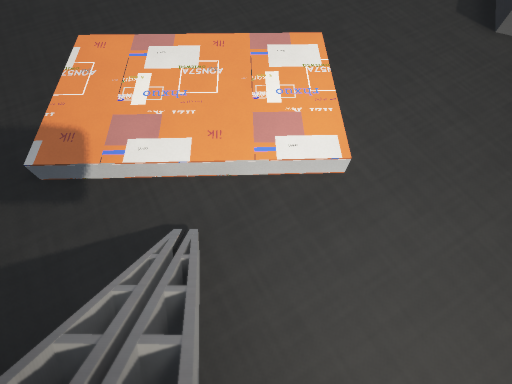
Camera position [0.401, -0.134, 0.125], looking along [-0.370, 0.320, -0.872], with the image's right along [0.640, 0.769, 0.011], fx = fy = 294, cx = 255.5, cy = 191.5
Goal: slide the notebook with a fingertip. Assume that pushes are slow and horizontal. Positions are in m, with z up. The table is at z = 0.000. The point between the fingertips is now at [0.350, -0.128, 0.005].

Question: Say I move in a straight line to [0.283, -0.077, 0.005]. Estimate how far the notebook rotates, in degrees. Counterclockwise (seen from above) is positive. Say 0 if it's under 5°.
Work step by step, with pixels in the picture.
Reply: The push goes from [186, 241] to [198, 98].
In the picture, it goes mostly up.
The center of mass is at [198, 97].
The push's line passes through the center of mass.
Pushing up, through the center of mass, slides it with almost no turn.
Answer: 0
